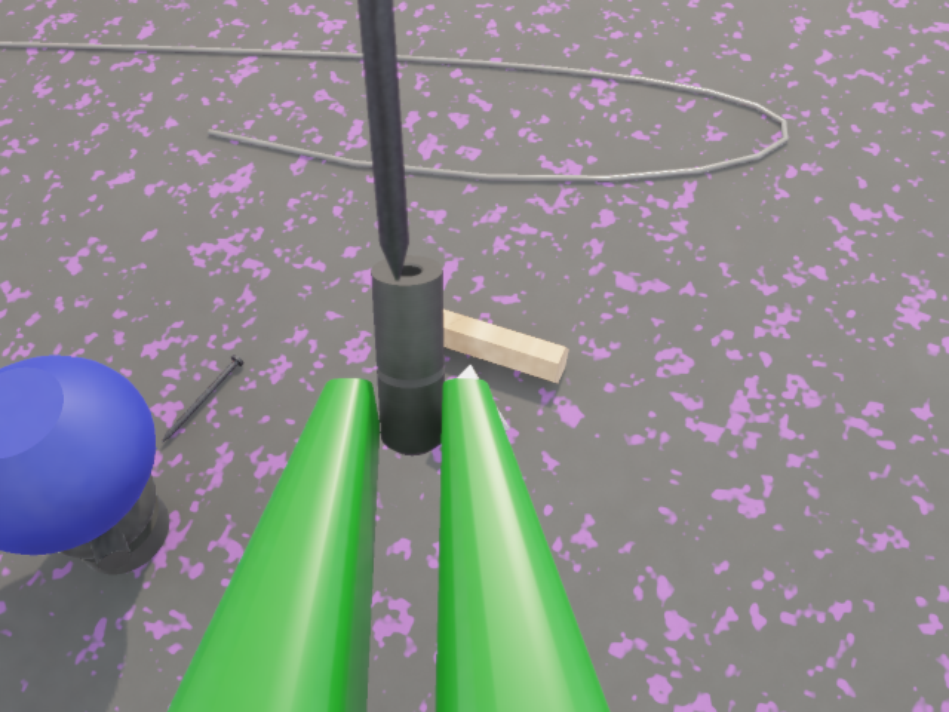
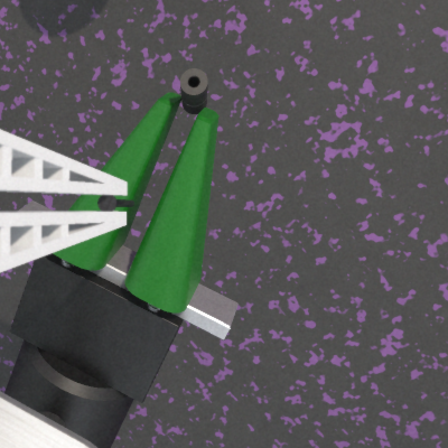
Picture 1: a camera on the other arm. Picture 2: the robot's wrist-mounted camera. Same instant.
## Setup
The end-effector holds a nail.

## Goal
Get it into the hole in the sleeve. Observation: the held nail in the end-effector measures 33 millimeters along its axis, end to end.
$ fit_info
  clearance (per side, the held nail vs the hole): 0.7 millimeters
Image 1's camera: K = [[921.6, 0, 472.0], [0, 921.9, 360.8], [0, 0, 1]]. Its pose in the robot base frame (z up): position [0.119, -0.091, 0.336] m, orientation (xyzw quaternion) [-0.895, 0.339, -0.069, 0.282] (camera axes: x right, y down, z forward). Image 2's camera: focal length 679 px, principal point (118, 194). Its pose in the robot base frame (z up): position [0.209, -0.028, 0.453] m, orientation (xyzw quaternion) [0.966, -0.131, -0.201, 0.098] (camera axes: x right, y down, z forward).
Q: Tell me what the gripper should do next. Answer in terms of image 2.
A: Swing the nail's back end 4 deg right and 7 deg up in the image, pivoting on its leading end. Shift the nail 0.0166 m right and 0.0386 m up in the image. Then guide it straight in.
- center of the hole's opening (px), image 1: (406, 269)
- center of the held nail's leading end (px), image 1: (397, 280)
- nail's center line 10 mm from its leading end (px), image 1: (386, 136)
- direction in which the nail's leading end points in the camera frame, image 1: [0.02, 0.79, 0.62]
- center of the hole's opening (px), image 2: (193, 81)
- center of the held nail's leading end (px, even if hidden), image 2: (133, 203)
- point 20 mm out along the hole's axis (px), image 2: (193, 59)
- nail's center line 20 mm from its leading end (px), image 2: (118, 203)
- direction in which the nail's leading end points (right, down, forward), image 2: [0.19, 0.02, 0.98]
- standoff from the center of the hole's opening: 0.0184 m
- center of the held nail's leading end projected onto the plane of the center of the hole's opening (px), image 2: (139, 211)
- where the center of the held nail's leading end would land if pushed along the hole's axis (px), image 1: (407, 502)
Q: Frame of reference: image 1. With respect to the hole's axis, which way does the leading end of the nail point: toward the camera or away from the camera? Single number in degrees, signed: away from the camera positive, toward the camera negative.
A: +8
